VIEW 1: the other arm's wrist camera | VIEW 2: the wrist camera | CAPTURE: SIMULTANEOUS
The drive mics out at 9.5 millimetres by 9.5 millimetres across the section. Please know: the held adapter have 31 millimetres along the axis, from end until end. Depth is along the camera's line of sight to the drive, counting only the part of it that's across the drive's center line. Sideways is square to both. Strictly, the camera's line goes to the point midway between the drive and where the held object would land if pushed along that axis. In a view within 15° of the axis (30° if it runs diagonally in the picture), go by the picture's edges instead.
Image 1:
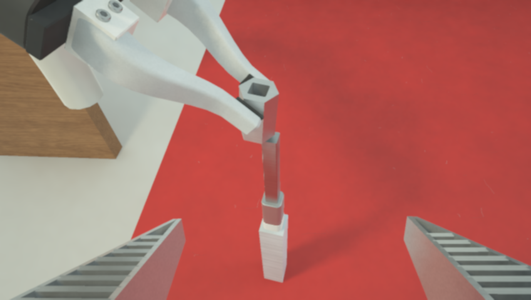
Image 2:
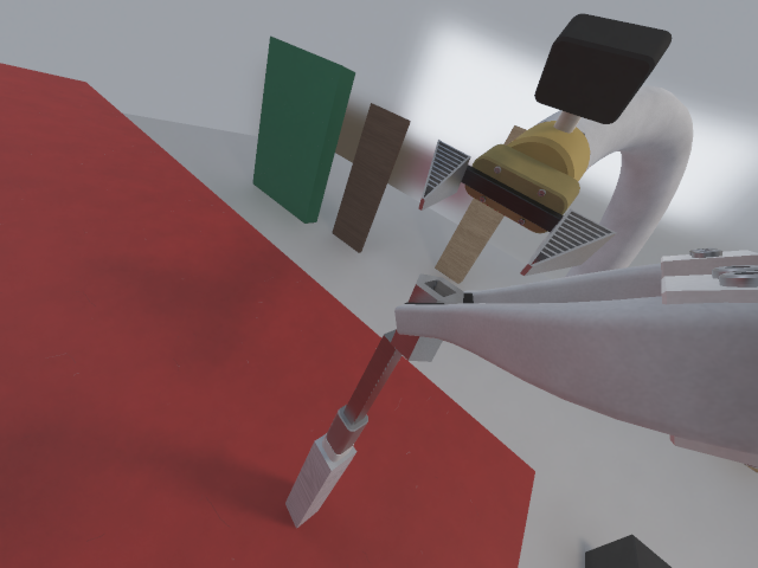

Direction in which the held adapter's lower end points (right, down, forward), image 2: [-0.29, 0.83, 0.47]

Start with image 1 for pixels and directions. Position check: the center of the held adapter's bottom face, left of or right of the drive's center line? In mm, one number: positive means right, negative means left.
-7.8

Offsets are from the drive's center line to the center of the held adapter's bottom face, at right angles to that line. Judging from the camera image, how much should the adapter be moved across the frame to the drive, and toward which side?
7.8 mm toward the right
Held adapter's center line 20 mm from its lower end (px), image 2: (429, 309)
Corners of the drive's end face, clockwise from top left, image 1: (264, 130), (280, 132), (276, 143), (260, 141)
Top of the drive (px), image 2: (396, 338)
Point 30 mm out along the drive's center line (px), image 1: (269, 96)
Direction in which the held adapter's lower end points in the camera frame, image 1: [-0.06, 0.65, 0.75]
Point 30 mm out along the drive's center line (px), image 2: (425, 288)
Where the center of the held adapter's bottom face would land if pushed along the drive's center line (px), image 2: (409, 350)

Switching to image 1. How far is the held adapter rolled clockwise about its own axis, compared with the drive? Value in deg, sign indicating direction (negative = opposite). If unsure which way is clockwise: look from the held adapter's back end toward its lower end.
0.0

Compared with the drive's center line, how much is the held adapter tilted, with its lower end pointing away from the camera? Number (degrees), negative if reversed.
1.4
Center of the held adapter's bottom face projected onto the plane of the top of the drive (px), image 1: (257, 135)
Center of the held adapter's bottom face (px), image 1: (257, 131)

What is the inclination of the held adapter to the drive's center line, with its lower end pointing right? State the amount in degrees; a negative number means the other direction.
-4.8

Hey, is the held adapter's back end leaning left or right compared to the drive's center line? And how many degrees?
4.8° right
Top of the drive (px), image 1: (270, 136)

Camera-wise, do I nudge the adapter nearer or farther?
nearer
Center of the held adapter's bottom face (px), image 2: (412, 345)
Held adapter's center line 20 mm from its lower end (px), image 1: (258, 105)

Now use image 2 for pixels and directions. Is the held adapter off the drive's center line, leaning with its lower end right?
Yes
